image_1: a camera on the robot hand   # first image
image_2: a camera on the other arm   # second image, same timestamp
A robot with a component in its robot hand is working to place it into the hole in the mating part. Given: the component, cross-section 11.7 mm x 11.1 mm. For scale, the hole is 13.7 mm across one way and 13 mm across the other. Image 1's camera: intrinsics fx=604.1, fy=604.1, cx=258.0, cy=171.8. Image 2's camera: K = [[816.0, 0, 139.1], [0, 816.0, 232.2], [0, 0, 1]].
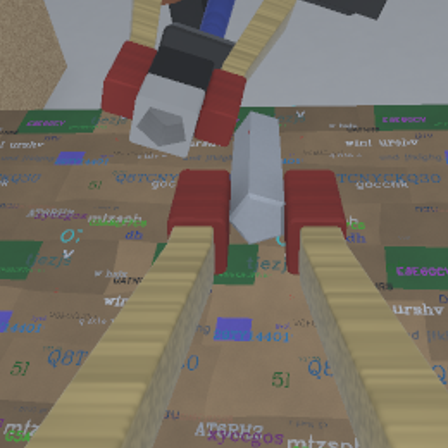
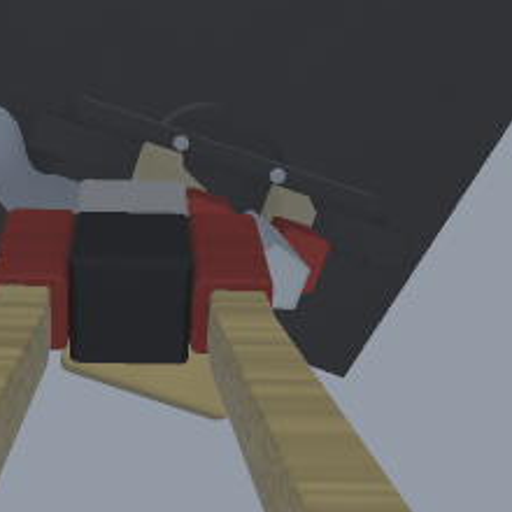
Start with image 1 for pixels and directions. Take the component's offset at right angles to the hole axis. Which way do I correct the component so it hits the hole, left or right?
left
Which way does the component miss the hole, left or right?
right
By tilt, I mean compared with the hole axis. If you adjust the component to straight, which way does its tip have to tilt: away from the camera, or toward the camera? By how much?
Toward the camera, 18.6 degrees
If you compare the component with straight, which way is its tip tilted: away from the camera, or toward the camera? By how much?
Away from the camera, 18.6 degrees
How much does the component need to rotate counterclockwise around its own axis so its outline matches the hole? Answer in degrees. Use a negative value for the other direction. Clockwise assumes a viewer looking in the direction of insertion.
0.4
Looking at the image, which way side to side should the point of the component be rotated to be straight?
Right
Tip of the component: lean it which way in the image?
Right
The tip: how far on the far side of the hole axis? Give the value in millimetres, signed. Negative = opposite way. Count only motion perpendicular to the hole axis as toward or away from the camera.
-9.7
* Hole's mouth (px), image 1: [162, 127]
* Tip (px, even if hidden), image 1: [258, 131]
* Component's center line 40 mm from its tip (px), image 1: [258, 211]
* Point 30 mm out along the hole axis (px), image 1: [131, 211]
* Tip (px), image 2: [275, 280]
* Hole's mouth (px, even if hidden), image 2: [131, 229]
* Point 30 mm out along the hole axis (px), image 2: [133, 155]
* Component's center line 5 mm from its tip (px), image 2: [271, 274]
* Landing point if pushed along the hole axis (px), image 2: [276, 285]
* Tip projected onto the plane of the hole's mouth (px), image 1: [259, 127]
